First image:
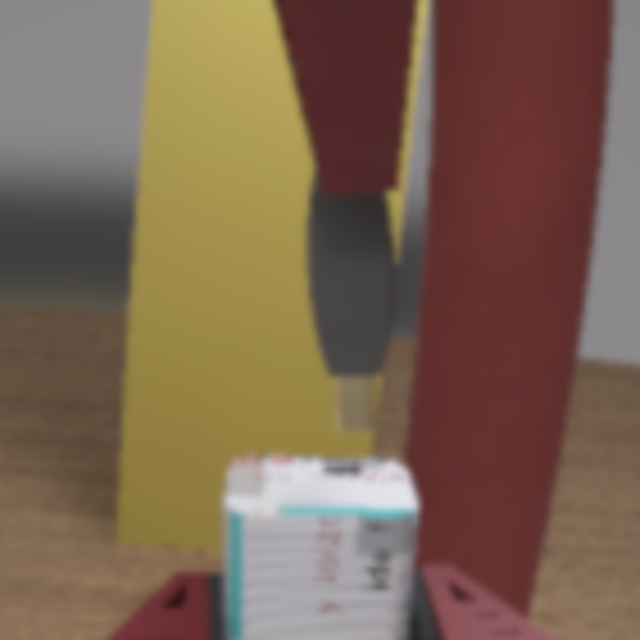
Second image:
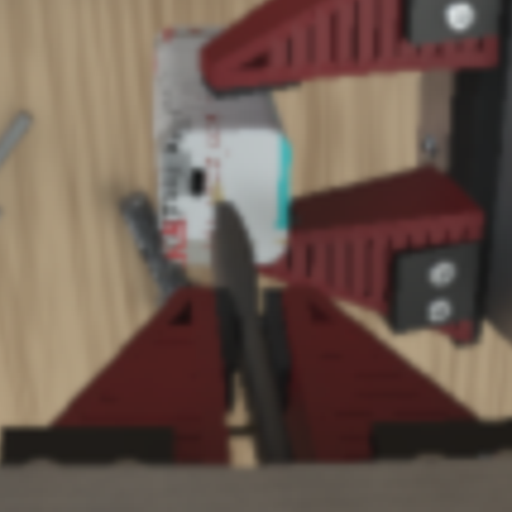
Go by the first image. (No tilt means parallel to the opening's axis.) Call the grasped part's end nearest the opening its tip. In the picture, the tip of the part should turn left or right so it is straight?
left
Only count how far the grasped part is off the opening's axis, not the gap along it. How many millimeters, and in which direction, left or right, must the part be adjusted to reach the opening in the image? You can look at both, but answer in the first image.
1 mm, left
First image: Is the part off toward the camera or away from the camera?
toward the camera
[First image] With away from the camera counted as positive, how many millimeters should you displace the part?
2 mm
